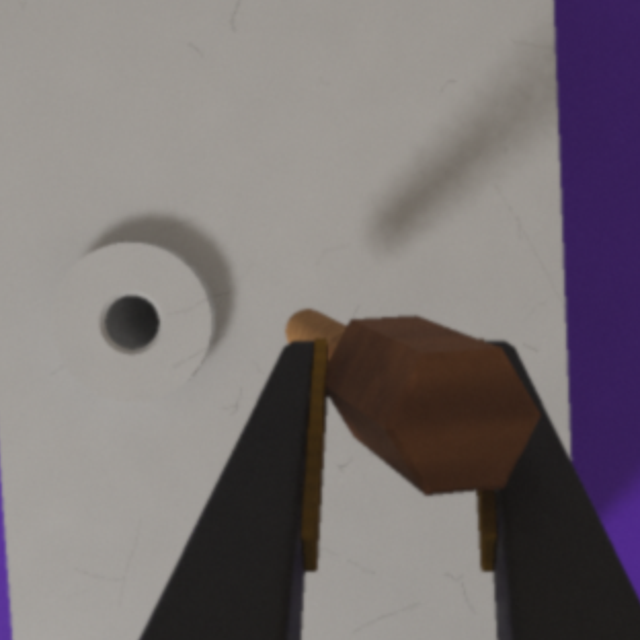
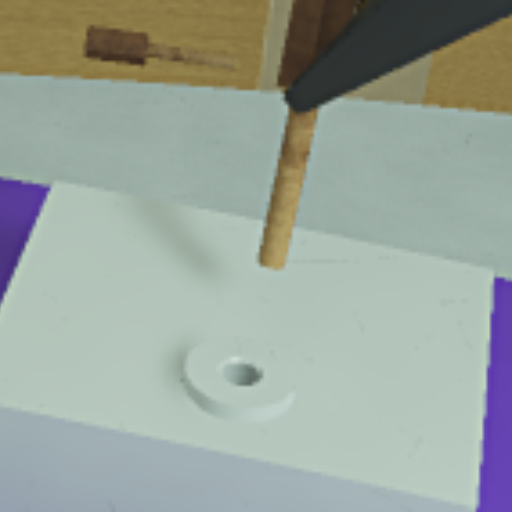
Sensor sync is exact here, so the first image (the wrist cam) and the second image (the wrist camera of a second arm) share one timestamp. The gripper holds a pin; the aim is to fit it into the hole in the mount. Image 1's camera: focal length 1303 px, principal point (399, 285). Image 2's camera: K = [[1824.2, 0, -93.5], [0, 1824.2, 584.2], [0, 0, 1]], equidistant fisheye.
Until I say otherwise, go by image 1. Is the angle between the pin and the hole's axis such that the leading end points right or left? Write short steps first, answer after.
Leading end at (306, 330)
50 mm back along its center line: (428, 401)
If it were straight, that would be at (265, 394)
The difference has a component of 162.1 px right
At about 11.58 px/mm, that's 162.1 / 11.58 = 14.0 mm
Its rear end leans asin(14.0 / 50) = 16° that way, so its leading end points left
Answer: Left
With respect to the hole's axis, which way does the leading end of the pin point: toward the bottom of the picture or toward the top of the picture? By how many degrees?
Up, 1°
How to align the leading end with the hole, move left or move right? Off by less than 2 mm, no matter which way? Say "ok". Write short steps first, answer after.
Leading end at (306, 330), hole at (131, 322)
Gap along the axis ≈ 8.8 mm
Pushed straight in, it lands at (311, 323)
Its miss has a component of 180.2 px right
Scale that way ≈ 7.66 px/mm
Offset = 180.2 / 7.66 = 23.5 mm
Answer: Left
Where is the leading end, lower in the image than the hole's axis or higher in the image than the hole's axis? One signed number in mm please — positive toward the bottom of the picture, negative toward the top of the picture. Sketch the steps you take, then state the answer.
Leading end at (306, 330), hole at (131, 322)
Gap along the axis ≈ 8.8 mm
Pushed straight in, it lands at (311, 323)
Its miss has a component of 0.6 px toward the bottom of the picture
Scale that way ≈ 7.65 px/mm
Offset = 0.6 / 7.65 = 0.1 mm
Answer: +0.1
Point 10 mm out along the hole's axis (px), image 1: (114, 331)
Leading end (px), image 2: (270, 264)
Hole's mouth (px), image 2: (240, 371)
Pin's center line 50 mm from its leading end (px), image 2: (323, 15)
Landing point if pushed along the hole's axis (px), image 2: (264, 301)
